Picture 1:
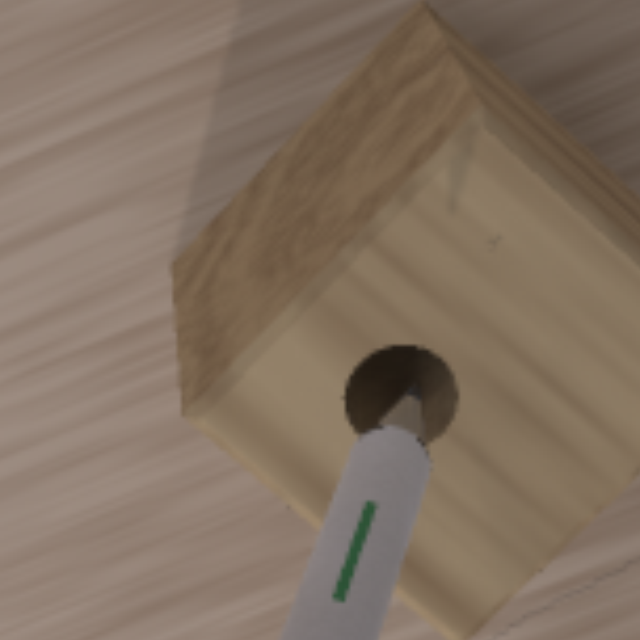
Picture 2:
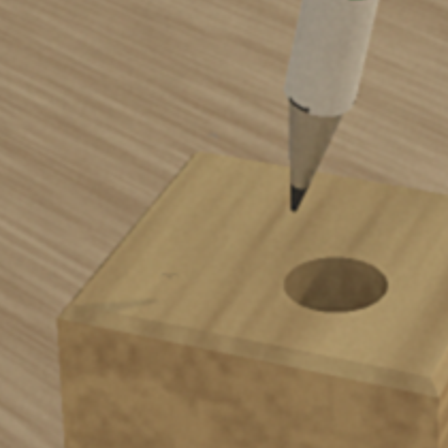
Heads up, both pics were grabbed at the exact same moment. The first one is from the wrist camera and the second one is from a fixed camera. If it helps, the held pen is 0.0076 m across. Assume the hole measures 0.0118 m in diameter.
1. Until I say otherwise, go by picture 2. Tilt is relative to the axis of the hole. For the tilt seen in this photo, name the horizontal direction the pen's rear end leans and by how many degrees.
Right, 10°
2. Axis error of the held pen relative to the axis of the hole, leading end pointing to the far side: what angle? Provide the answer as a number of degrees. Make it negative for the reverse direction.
+11
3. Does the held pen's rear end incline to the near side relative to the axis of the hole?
Yes
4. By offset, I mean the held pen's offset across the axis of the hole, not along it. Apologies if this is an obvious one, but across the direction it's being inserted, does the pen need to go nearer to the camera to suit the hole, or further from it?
further
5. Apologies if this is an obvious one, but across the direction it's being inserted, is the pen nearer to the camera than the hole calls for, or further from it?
nearer
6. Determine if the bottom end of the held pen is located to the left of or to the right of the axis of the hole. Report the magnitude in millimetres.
Left, 4.6 mm
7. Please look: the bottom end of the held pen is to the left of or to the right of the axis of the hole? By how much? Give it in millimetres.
Left, 4.6 mm
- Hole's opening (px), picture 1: (401, 398)
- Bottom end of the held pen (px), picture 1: (415, 389)
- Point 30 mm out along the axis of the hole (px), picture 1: (435, 510)
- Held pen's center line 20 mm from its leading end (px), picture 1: (384, 478)
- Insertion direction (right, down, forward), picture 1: [0.01, -0.33, 0.95]
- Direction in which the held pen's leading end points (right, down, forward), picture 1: [0.25, -0.40, 0.88]
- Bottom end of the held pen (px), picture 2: (293, 209)
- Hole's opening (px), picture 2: (335, 284)
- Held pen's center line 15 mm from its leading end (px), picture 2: (317, 105)
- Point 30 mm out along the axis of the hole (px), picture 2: (335, 44)
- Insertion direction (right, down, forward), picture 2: [0.04, 0.90, 0.44]
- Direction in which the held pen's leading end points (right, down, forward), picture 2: [-0.13, 0.78, 0.61]
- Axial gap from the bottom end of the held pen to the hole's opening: 10.7 mm
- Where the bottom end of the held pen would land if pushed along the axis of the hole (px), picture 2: (294, 292)
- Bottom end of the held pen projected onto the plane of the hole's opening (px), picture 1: (404, 353)
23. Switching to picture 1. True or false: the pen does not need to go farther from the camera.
False
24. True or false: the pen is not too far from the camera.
True
